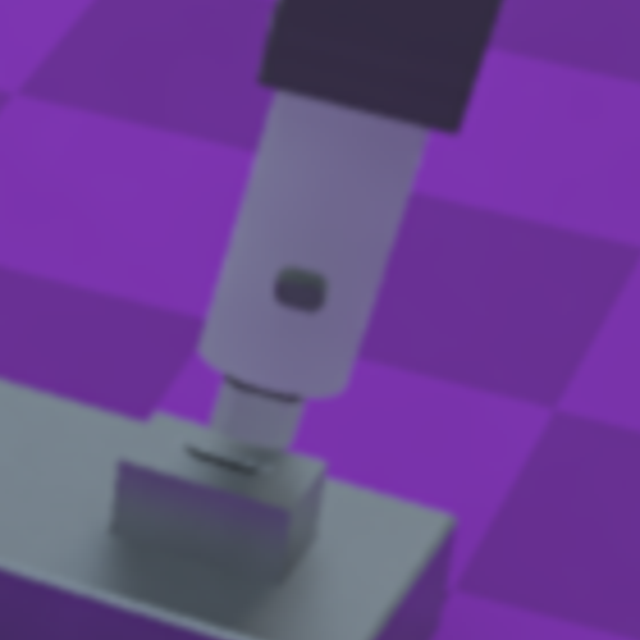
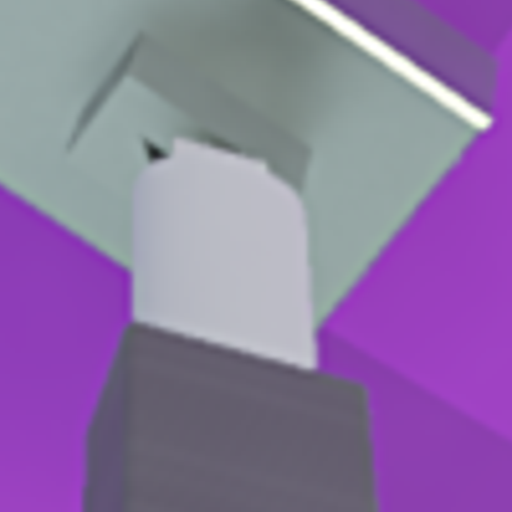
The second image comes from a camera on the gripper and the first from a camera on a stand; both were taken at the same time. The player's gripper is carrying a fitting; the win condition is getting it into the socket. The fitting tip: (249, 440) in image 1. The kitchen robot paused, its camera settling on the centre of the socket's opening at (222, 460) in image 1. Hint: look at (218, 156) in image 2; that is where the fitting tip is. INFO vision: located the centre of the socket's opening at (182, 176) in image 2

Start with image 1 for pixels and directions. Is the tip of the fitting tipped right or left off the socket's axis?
left

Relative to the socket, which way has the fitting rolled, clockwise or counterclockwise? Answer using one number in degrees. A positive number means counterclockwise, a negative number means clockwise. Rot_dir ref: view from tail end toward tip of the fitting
16.1

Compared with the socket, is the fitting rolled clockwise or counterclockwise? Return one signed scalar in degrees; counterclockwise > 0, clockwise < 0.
16.1

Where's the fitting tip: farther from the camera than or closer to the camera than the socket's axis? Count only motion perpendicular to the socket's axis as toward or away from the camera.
farther

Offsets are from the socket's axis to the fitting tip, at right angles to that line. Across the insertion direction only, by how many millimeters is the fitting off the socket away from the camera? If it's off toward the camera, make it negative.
+1.9 mm
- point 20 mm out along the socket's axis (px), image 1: (262, 160)
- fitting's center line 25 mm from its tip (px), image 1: (364, 74)
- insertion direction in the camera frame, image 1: [-0.02, 0.82, 0.58]
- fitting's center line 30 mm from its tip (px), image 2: (227, 480)
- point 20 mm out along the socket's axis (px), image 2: (127, 361)
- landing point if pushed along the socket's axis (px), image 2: (219, 152)
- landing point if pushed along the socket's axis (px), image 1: (248, 446)

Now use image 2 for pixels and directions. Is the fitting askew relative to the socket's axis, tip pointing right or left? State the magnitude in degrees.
left, 8.1 degrees
